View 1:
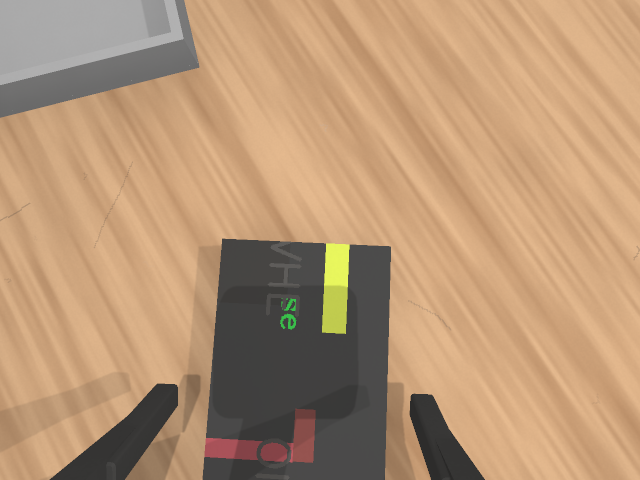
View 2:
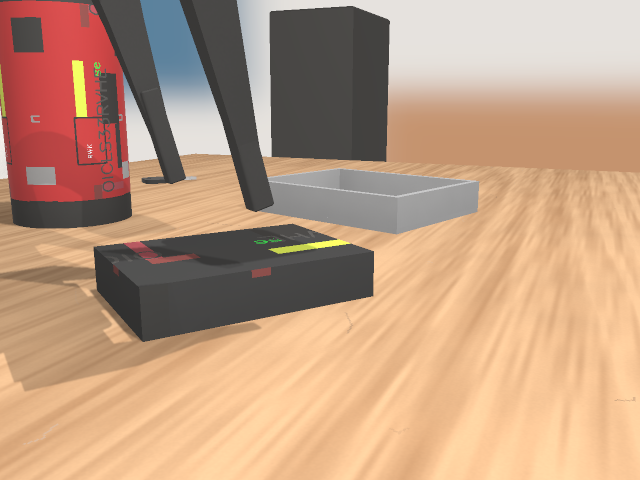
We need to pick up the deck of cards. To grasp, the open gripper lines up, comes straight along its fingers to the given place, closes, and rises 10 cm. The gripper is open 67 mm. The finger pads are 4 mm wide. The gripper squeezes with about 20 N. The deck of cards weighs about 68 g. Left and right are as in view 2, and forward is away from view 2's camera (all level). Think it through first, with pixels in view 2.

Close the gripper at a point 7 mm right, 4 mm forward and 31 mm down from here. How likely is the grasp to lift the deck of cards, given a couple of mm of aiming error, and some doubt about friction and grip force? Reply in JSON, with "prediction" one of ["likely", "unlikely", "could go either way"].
Open fingertips: [201, 254] and [280, 297]
Their height above the table: 7 mm
Way in: clear.
The fingers overlap it by 10 mm from their tips.
Width at the pads: 59 mm
Once gripped, the pads press on it head-on.
Weight: about 68 g
Center of mass: [232, 271]
The pads can hold that.
Answer: {"prediction": "likely"}
